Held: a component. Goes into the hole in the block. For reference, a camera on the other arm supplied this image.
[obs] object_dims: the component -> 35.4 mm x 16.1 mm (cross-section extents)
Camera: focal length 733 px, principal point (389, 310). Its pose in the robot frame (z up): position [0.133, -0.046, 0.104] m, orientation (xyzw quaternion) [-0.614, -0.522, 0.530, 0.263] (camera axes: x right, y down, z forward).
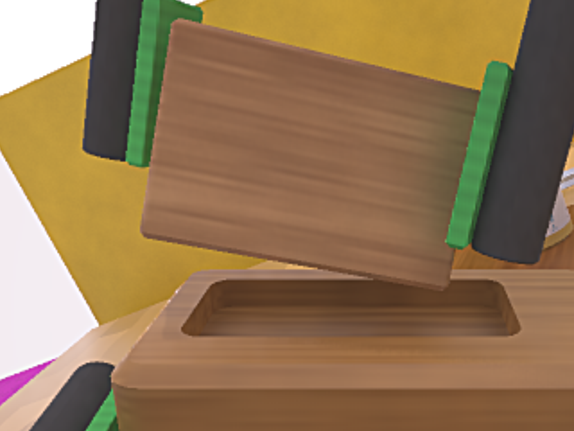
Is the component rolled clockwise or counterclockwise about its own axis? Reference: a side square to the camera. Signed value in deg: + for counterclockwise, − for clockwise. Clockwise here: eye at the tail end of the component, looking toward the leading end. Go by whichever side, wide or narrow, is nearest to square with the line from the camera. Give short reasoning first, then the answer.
Across its leading end, its midline runs from (152, 235) to (428, 284)
Square to the camera, that would run from (154, 234) to (429, 285)
So it's rolled about 4° counterclockwise
Answer: 4
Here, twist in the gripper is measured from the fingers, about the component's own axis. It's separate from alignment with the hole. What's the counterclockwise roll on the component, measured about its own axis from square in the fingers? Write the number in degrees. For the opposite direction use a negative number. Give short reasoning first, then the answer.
Across its leading end, its midline runs from (152, 235) to (428, 284)
Square in the fingers, that would run from (171, 235) to (430, 288)
So it's rolled about 24° counterclockwise
Answer: 24
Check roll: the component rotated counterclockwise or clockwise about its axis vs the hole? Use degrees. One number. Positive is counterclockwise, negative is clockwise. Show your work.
Across its leading end, its midline runs from (152, 235) to (428, 284)
Matched to the hole, that would run from (157, 234) to (431, 286)
So it's rolled about 9° counterclockwise
Answer: 9
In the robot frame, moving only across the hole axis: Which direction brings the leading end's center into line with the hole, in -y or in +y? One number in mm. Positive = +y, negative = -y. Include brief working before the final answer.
Move right ≈ 7.0 mm, along [-0.20, 0.91, -0.37]
Move away from the camera ≈ -1.1 mm, along [-0.98, -0.18, 0.07]
y: 7.0 × 0.91 + -1.1 × -0.18 = 6.6 mm
Answer: 6.6
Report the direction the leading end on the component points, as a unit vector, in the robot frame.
[0.28, -0.51, -0.82]
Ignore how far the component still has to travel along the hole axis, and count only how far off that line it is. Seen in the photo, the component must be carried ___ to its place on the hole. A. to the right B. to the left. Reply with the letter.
A
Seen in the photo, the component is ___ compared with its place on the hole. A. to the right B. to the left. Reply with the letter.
B
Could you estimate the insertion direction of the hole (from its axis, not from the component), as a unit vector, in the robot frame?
[0.00, -0.38, -0.93]
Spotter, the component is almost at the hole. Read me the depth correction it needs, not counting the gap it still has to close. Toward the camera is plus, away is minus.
+1.1 mm
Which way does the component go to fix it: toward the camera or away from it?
Toward the camera, 1.1 mm.
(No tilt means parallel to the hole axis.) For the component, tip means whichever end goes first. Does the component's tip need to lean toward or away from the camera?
It needs to lean away from the camera.
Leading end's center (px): (295, 261)
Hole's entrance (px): (354, 304)
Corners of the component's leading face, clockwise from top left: (143, 237), (160, 233), (415, 279), (442, 291)
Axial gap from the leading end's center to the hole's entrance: 5.6 mm
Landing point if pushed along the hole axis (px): (297, 303)
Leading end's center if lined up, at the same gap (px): (353, 262)
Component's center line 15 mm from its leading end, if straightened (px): (289, 136)
